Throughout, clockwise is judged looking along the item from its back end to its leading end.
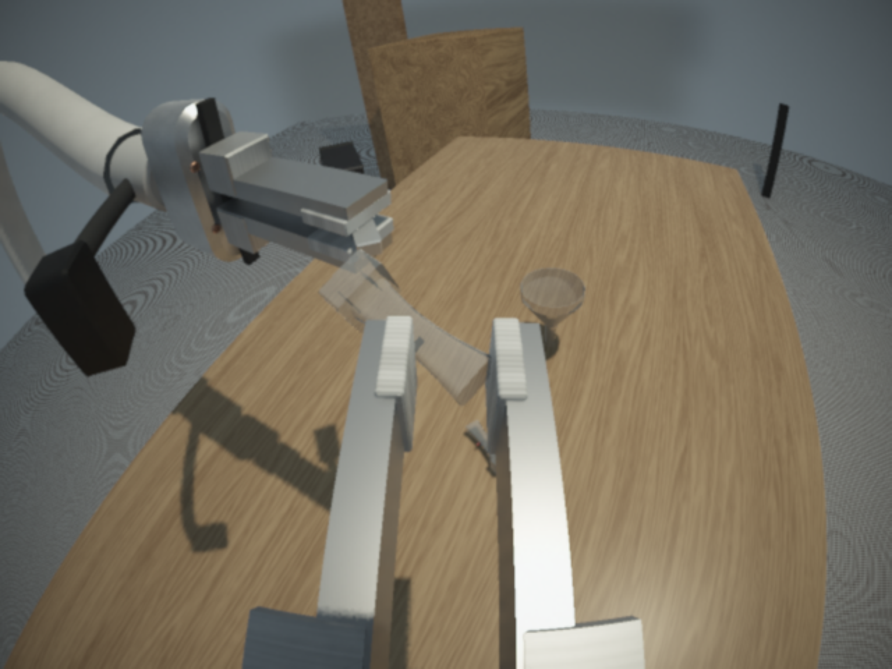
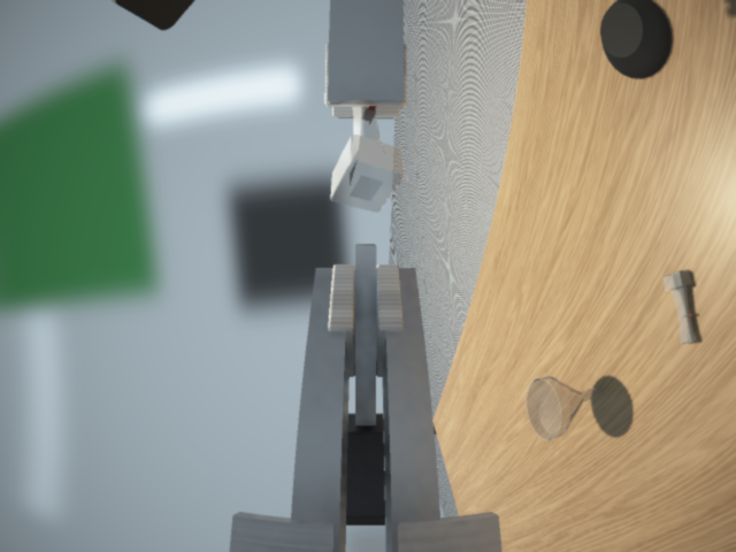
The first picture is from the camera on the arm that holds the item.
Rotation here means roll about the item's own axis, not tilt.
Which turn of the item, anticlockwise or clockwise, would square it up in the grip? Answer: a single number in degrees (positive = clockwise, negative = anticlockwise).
+24
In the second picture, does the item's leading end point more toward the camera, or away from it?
toward
